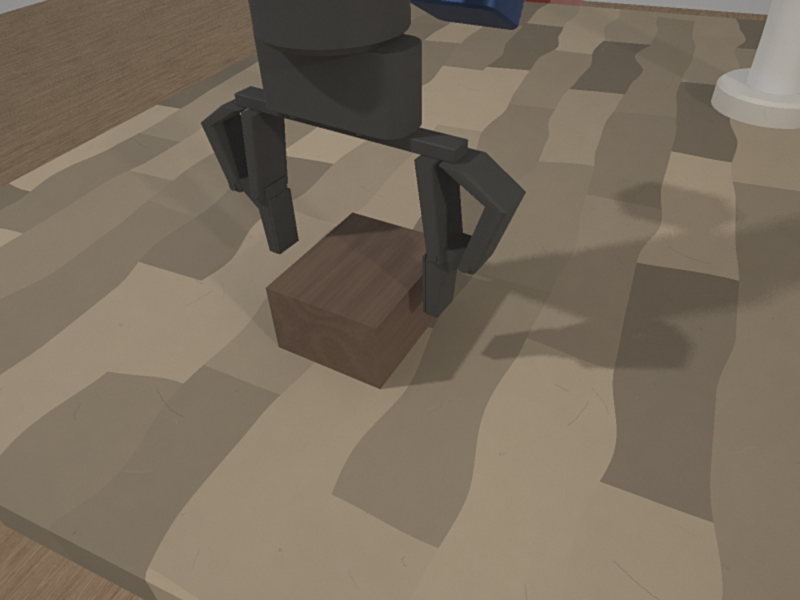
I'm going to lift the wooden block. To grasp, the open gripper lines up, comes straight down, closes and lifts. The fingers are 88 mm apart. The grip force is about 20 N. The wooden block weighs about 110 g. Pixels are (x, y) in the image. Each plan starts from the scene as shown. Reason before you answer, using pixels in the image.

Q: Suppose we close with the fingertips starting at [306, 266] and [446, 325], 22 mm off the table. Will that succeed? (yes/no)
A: Way in: clear.
The fingers overlap it by 18 mm from their tips.
Width at the pads: 61 mm
Once gripped, the pads press on it head-on.
Weight: about 110 g
Center of mass: [365, 293], 1 mm horizontally from the middle of where it's gripped
The pads can hold that.
Answer: yes

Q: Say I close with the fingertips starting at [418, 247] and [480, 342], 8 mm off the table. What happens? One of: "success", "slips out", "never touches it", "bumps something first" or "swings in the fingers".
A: Way in: clear.
The fingers overlap it by 31 mm from their tips.
They meet a corner or a slope.
That's too steep for friction to hold.
Answer: slips out

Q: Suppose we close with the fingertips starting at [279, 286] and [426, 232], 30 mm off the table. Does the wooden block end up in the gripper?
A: Way in: a finger hits the wooden block at [279, 276].
Answer: No

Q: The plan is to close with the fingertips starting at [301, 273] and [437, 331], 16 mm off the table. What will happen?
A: Way in: clear.
The fingers overlap it by 24 mm from their tips.
Width at the pads: 62 mm
Once gripped, the pads press on it about 5° from head-on.
Weight: about 110 g
Center of mass: [365, 293], 1 mm horizontally from the middle of where it's gripped
The pads can hold that.
Answer: It's held firmly, and lifts cleanly.

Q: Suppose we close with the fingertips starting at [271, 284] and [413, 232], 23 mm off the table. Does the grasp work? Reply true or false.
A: Way in: clear.
The fingers overlap it by 17 mm from their tips.
They meet a corner or a slope.
That's too steep for friction to hold.
Answer: false

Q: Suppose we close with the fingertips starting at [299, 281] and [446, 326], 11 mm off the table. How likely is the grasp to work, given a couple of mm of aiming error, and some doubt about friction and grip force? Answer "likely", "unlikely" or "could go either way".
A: Way in: clear.
The fingers overlap it by 28 mm from their tips.
Width at the pads: 61 mm
Once gripped, the pads press on it head-on.
Weight: about 110 g
Center of mass: [365, 293], 3 mm horizontally from the middle of where it's gripped
The pads can hold that.
Answer: likely

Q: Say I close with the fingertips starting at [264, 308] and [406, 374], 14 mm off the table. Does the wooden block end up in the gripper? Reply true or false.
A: Way in: clear.
The fingers overlap it by 26 mm from their tips.
Width at the pads: 61 mm
Once gripped, the pads press on it head-on.
Weight: about 110 g
Center of mass: [365, 293], 34 mm horizontally from the middle of where it's gripped
The pads can hold that.
Answer: true

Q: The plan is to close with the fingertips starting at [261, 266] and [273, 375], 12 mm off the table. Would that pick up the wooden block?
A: Way in: clear.
The fingers overlap it by 27 mm from their tips.
They meet a corner or a slope.
That's too steep for friction to hold.
Answer: No
